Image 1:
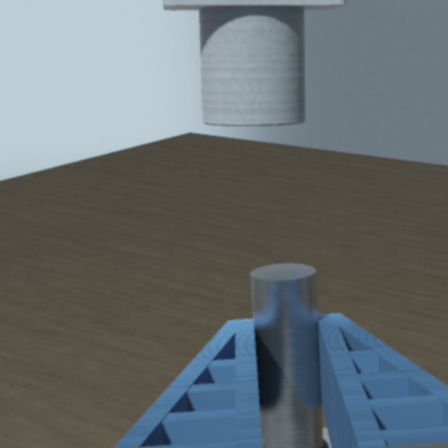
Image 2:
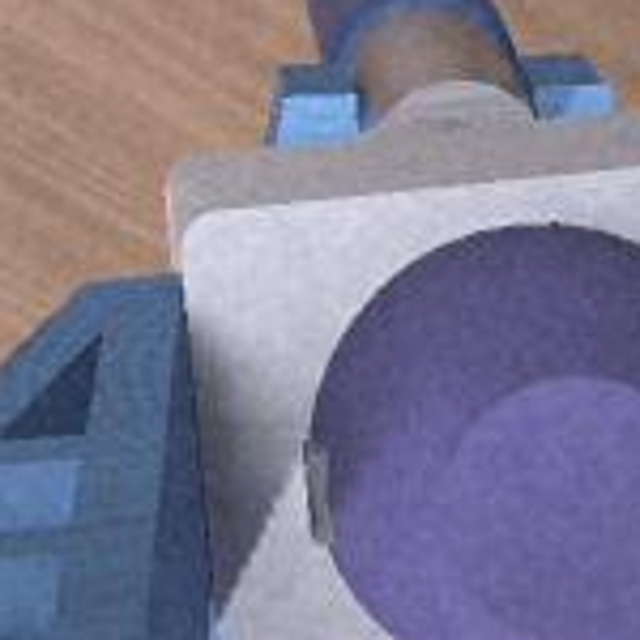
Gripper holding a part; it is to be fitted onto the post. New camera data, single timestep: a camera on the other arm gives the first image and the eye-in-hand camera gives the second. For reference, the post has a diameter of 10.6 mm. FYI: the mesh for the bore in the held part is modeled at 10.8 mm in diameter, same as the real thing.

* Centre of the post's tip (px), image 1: [283, 271]
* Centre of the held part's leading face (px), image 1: [253, 122]
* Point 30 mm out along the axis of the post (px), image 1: [273, 82]
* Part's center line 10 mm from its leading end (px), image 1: [252, 56]
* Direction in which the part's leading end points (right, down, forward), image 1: [0.01, 0.97, 0.23]
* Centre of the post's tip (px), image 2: [459, 172]
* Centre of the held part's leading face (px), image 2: [428, 272]
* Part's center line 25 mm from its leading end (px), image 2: [486, 366]
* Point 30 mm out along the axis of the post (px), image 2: [503, 291]
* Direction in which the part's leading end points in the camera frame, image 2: [-0.14, -0.12, 0.98]
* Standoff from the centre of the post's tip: 24.0 mm
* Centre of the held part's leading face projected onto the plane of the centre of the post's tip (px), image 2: [400, 179]
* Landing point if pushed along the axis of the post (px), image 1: [262, 273]
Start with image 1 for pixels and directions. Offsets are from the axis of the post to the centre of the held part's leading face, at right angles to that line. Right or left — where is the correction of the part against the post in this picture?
Right
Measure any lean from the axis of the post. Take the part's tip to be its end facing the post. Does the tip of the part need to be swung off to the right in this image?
Yes.
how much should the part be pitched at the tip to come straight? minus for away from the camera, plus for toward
-3°
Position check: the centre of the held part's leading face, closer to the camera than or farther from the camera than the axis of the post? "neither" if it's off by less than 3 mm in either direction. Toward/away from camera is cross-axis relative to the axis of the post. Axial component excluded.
neither
